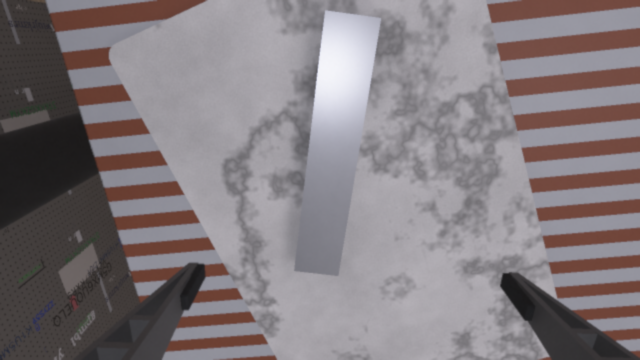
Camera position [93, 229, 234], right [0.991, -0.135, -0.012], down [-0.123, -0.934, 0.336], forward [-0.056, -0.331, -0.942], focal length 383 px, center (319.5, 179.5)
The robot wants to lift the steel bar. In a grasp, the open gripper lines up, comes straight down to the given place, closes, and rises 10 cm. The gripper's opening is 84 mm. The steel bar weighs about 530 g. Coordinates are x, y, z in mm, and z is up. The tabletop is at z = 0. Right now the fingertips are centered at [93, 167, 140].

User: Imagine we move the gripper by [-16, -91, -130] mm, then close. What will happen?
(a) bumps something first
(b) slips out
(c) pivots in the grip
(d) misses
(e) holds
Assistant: d

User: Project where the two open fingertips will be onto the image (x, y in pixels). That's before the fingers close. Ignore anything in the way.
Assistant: [269, 281] and [392, 284]

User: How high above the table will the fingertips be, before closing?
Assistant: 10 mm

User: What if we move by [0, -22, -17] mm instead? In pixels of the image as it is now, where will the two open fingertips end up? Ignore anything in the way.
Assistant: [234, 295] and [477, 303]

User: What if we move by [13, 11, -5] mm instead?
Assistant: [245, 223] and [540, 232]
